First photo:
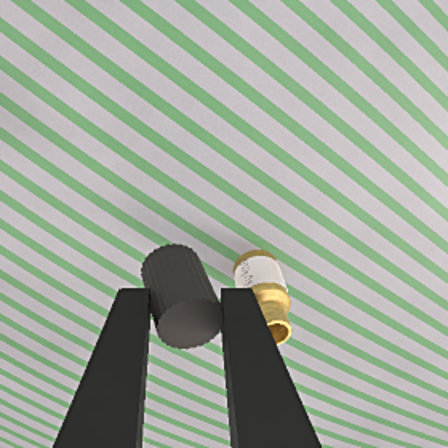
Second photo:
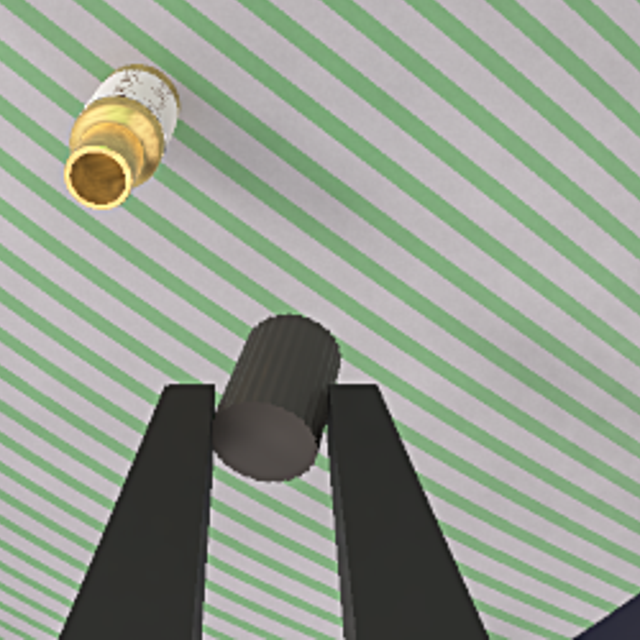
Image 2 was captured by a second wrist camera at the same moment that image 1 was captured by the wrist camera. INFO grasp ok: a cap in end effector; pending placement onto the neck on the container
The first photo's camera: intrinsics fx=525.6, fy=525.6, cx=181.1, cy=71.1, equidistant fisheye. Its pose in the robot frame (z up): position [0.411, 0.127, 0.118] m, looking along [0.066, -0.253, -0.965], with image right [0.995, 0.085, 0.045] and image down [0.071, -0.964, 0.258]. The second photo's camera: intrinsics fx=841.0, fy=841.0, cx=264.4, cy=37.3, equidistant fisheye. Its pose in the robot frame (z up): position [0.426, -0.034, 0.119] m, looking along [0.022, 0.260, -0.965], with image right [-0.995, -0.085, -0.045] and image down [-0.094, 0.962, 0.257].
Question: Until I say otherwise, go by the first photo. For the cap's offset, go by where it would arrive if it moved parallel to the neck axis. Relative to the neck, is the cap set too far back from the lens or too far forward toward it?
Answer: Too far forward toward the lens, 33.4 mm.

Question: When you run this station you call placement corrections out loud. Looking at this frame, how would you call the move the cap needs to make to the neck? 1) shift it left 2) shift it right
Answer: 2

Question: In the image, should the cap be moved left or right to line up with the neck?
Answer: Right

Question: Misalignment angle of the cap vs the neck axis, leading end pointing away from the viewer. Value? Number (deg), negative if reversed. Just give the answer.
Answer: -2

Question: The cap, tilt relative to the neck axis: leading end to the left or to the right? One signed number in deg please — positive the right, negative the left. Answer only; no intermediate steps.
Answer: -10

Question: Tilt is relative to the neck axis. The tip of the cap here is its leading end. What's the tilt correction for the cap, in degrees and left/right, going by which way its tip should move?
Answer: 10° right

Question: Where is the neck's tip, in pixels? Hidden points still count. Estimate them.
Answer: [274, 334]

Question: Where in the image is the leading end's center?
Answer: [170, 268]

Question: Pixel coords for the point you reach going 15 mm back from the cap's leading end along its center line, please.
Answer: [184, 305]

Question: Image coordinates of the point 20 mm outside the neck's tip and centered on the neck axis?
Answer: [288, 383]

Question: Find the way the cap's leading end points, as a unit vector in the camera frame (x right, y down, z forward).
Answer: [-0.22, -0.25, 0.94]

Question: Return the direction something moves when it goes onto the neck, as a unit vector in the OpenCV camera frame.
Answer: [-0.05, -0.26, 0.97]

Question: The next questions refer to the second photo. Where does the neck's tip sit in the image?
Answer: [97, 178]

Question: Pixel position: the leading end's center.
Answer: [293, 353]

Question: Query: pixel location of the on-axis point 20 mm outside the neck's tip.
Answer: [62, 242]

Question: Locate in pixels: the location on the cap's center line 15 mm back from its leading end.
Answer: [273, 412]

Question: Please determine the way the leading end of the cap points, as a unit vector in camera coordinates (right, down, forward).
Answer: [0.22, -0.25, 0.94]

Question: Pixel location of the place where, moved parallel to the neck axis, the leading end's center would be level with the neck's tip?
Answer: [293, 342]

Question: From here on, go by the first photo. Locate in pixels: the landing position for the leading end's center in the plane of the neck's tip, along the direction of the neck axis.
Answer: [170, 261]

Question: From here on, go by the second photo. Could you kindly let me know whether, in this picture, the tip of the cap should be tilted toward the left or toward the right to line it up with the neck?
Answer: The tip should be tilted toward the left.

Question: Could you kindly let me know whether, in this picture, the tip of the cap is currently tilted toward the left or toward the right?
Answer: The tip is tilted toward the right.
